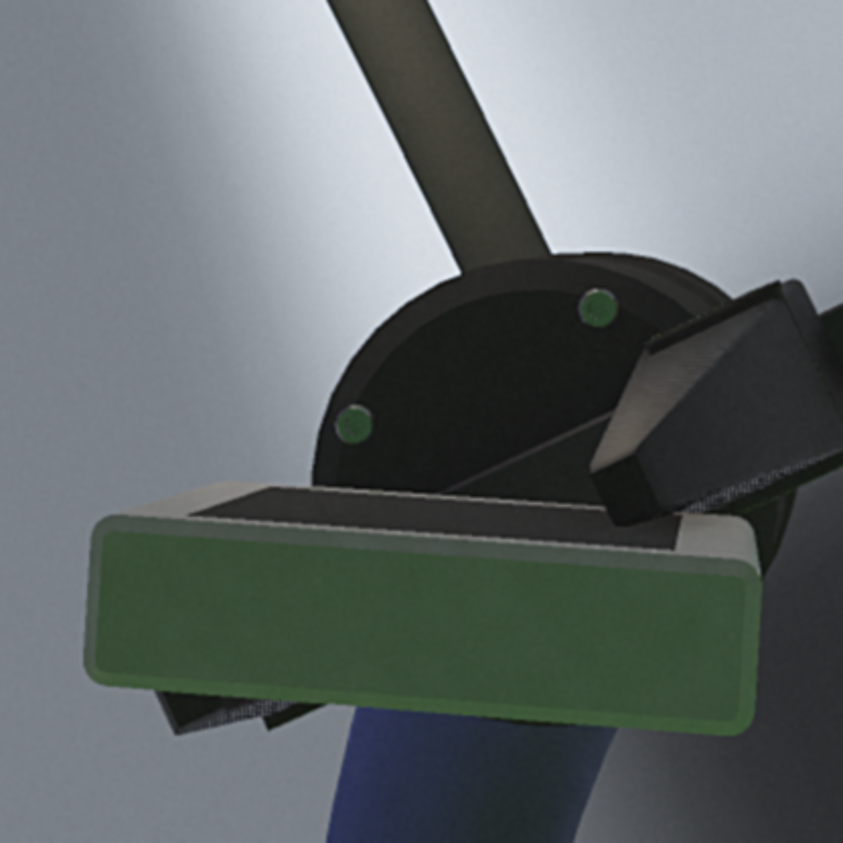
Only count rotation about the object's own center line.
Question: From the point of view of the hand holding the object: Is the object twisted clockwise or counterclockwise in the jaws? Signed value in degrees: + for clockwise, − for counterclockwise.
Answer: -29
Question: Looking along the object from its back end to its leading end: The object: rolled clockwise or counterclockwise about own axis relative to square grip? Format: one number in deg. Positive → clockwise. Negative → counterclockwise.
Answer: -29
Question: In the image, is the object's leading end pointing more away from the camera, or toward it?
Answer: toward
